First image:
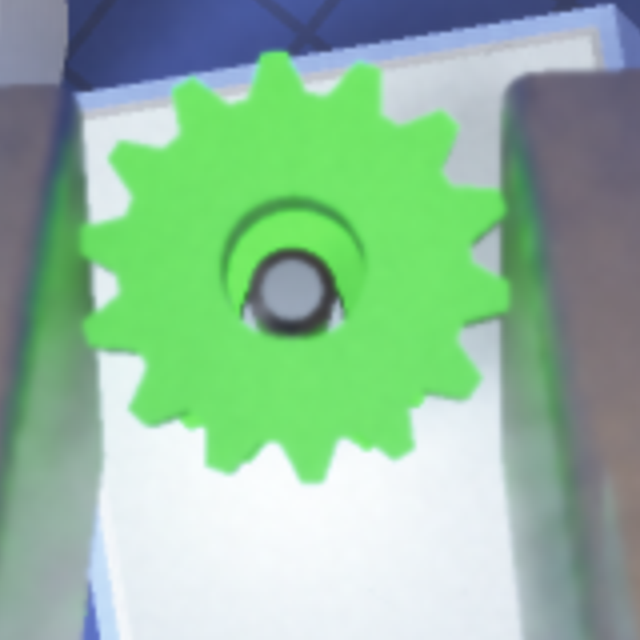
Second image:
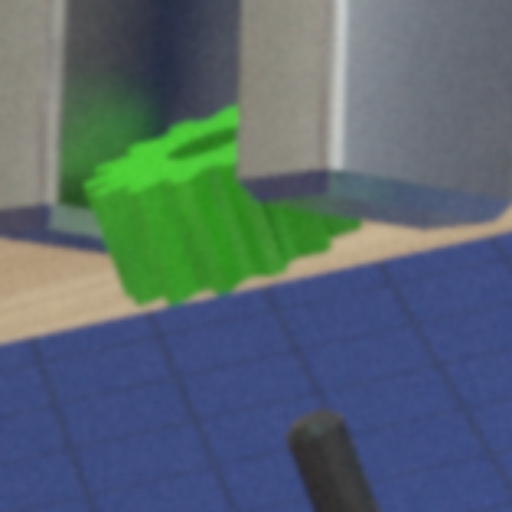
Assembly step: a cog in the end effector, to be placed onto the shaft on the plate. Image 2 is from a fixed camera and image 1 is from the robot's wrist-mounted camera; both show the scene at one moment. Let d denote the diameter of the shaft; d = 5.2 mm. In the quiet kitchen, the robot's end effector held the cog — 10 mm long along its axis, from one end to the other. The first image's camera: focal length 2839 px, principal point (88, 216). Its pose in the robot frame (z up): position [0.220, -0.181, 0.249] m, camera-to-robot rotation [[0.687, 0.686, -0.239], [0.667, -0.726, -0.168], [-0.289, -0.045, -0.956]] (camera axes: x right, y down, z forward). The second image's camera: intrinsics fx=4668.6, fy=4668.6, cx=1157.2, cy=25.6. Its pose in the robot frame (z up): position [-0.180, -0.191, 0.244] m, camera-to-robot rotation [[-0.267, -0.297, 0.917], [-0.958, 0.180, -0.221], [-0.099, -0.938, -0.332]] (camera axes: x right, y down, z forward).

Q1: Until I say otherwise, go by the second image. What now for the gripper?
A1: It's lined up and straight, so slide it straight on.
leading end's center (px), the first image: (296, 280)
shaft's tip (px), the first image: (292, 289)
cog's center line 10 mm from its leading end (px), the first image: (293, 267)
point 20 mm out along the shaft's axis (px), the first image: (291, 267)
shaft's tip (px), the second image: (310, 418)
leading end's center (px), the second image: (248, 253)
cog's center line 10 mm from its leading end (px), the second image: (208, 144)
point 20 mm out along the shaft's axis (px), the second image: (227, 202)
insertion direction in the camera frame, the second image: [0.30, 0.92, 0.24]
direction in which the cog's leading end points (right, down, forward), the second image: [0.29, 0.92, 0.25]
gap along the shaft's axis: 15.2 mm
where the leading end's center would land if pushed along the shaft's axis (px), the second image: (311, 416)
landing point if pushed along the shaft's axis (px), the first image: (296, 295)
